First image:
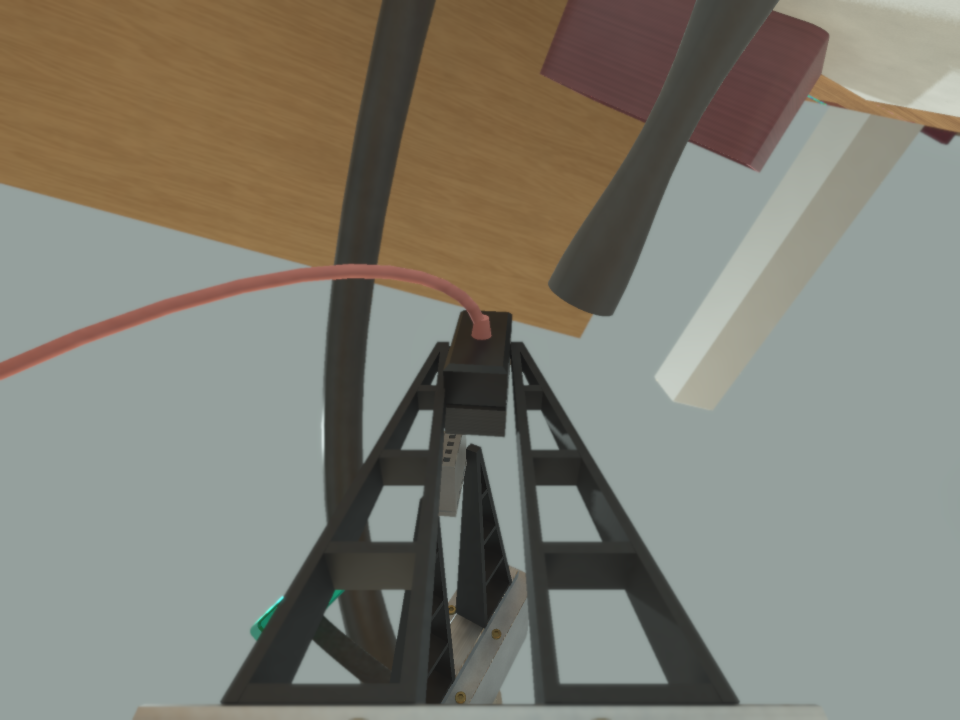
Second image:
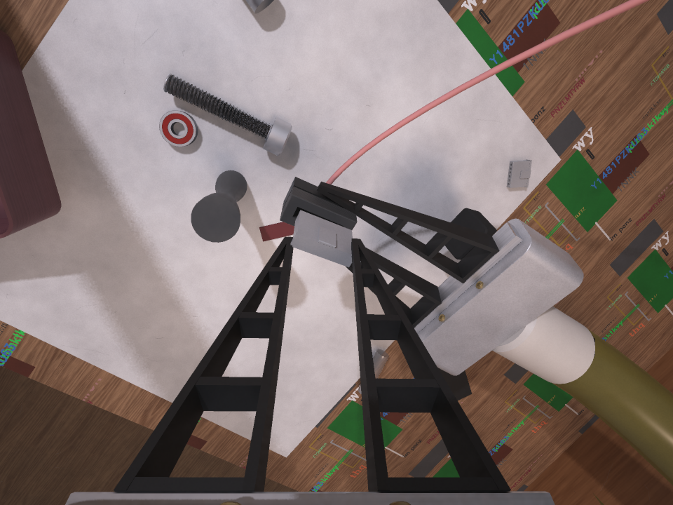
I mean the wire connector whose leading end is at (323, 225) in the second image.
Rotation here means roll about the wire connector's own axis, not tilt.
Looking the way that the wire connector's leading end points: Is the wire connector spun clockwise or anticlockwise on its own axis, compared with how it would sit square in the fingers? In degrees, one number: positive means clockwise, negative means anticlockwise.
23
